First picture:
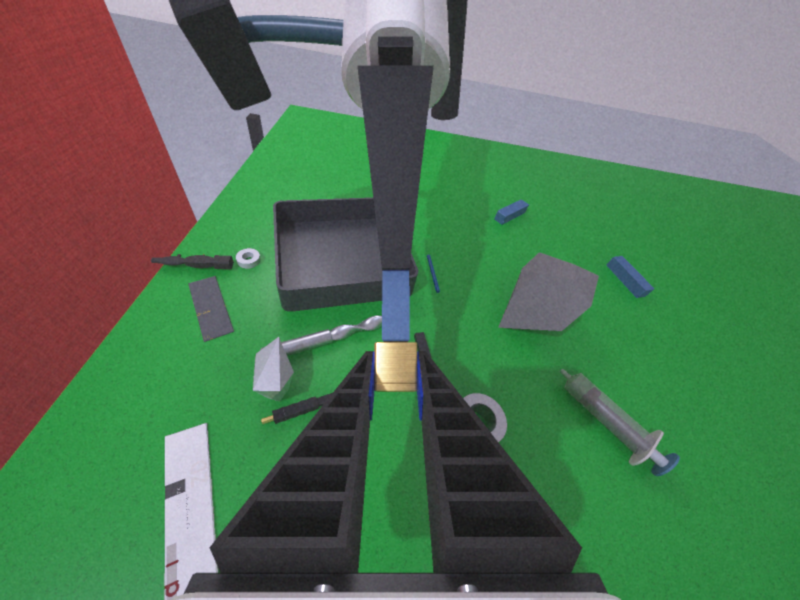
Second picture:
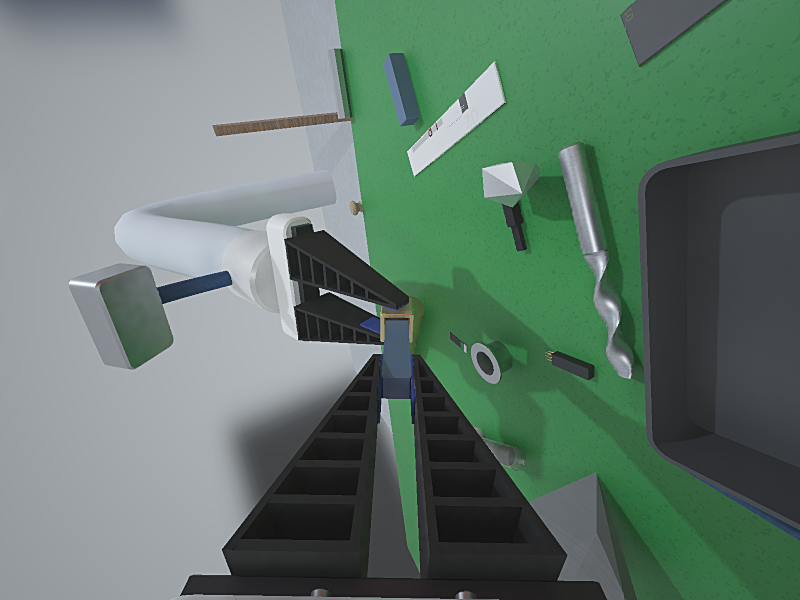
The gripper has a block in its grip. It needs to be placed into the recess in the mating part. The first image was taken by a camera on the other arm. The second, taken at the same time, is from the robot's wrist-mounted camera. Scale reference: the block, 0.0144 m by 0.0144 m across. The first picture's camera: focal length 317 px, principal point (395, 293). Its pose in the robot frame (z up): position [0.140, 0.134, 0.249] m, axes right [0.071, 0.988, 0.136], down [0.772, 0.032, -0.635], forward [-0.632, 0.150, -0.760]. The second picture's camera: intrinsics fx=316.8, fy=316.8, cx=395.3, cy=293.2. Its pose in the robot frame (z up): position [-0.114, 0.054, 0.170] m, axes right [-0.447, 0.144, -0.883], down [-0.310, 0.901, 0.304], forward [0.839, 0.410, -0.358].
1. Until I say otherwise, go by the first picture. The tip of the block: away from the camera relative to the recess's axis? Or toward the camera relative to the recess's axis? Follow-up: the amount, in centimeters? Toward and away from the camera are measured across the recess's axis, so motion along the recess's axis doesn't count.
0.00 cm
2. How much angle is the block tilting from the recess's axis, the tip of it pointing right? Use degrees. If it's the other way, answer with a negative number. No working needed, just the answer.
0
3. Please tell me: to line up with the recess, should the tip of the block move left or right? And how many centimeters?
0.00 cm
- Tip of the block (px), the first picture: (395, 341)
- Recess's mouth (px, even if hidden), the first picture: (395, 343)
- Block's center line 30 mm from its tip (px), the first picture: (395, 287)
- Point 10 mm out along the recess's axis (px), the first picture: (395, 325)
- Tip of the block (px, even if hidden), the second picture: (396, 329)
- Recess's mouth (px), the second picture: (396, 328)
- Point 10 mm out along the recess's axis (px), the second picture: (396, 337)
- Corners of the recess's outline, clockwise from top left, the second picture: (384, 318), (409, 318), (408, 339), (385, 338)
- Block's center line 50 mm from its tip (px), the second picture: (396, 380)
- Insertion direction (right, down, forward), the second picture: [0.01, -0.42, 0.91]
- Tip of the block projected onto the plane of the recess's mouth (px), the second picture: (396, 328)
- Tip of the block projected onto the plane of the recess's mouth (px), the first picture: (395, 343)
